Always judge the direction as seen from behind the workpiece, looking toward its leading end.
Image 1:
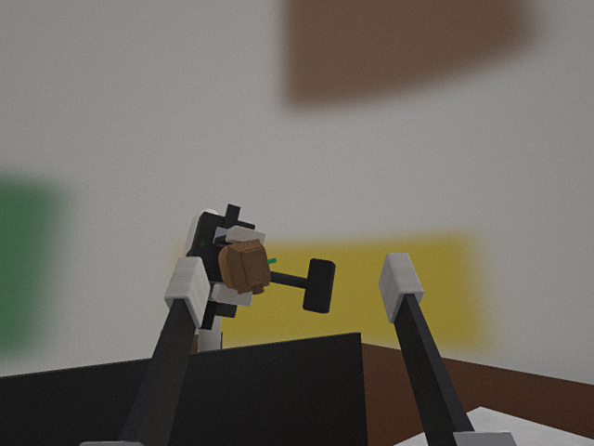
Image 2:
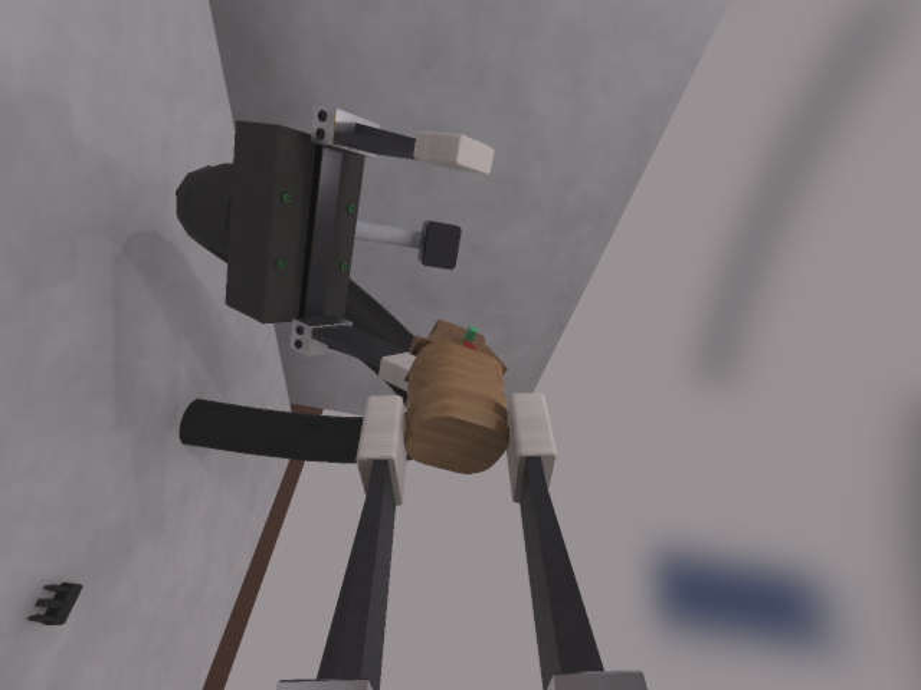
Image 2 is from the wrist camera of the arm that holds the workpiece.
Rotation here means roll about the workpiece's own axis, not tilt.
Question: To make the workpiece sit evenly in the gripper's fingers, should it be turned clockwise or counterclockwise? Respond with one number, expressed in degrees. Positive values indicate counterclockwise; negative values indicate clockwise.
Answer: 26
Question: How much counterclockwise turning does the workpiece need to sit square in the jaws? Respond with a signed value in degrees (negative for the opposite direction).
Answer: 26
